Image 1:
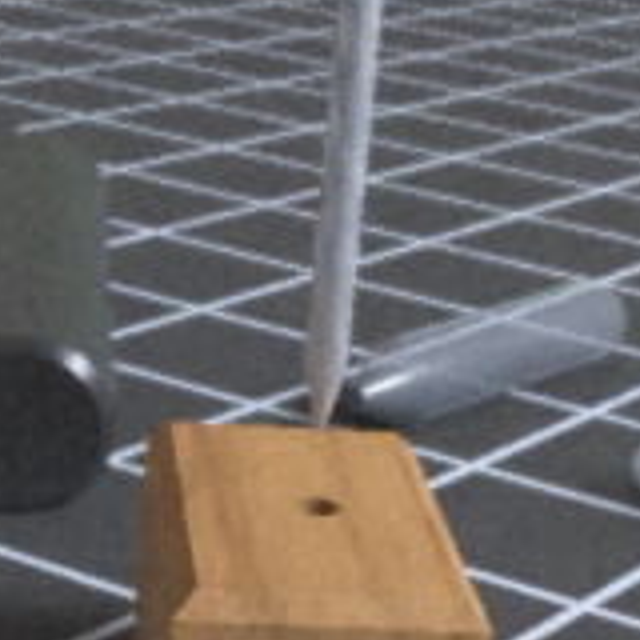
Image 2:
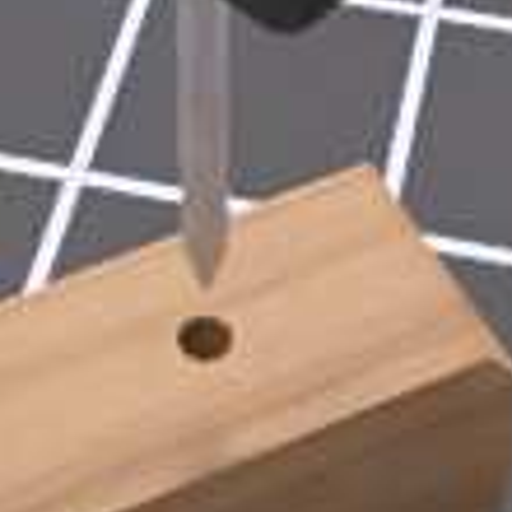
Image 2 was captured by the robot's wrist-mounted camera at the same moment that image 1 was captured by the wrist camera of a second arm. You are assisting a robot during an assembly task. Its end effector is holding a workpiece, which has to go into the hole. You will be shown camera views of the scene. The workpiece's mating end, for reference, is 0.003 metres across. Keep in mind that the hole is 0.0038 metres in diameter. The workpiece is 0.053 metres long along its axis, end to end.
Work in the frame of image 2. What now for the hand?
It's lined up and straight, so push it straight in.
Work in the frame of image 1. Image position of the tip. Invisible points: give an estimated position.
(319, 430)
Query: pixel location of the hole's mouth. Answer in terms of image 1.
(315, 506)
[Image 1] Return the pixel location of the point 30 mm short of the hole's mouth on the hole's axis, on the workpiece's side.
(353, 91)
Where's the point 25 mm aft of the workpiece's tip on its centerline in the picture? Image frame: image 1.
(351, 81)
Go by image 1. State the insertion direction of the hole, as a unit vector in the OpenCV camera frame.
[-0.09, 0.94, 0.34]
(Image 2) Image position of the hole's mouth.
(205, 338)
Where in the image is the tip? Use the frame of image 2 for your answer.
(205, 289)
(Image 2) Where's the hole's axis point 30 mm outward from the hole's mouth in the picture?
(201, 30)
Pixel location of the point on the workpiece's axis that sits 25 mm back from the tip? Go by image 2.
(203, 24)
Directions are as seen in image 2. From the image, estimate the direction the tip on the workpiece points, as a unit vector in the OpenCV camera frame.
[0.03, 0.74, 0.67]
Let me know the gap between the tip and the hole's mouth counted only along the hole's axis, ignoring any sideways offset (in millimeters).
5.7 mm
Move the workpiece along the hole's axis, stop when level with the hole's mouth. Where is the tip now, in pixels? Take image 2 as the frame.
(206, 341)
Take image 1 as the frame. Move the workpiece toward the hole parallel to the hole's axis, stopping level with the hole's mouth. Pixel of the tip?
(312, 506)
